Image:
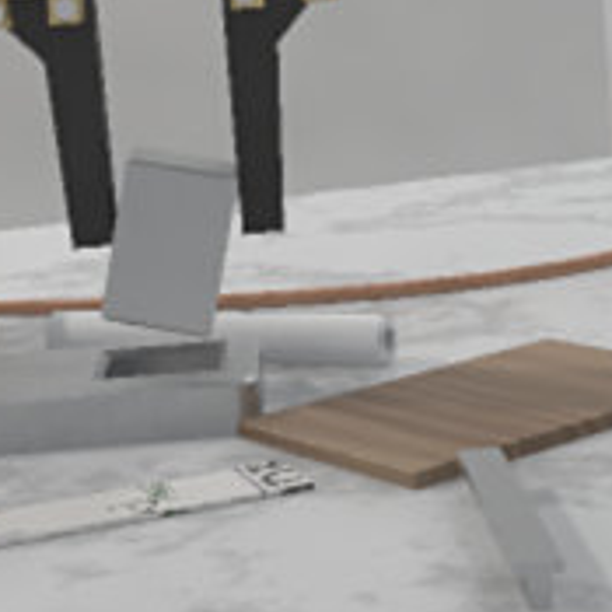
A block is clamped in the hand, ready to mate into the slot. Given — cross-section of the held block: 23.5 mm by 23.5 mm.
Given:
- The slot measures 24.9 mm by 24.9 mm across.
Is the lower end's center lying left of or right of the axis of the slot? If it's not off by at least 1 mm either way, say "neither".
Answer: neither

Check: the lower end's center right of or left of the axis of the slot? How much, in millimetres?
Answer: 0 mm

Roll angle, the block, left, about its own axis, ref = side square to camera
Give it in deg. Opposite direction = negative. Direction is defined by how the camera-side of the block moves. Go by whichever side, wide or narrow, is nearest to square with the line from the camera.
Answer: 1.1

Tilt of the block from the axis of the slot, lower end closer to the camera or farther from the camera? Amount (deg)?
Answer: 1.2° farther

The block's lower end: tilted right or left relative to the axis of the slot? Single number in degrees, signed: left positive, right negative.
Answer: 14.8

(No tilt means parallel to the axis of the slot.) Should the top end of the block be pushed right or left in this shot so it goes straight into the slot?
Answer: Left.

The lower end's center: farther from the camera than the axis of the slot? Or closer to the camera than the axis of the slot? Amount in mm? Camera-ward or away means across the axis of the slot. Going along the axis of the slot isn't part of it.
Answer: Can't tell exactly from this view: somewhere between 9 mm closer and 6 mm farther. A closer look or another angle would help.
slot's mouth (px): [161, 359]
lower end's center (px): [158, 318]
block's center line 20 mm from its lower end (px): [174, 227]
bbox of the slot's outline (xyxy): [99, 341, 220, 377]
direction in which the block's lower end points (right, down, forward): [-0.17, 0.98, 0.14]
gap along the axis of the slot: 9 mm
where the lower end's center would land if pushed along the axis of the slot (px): [162, 358]
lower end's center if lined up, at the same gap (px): [158, 319]
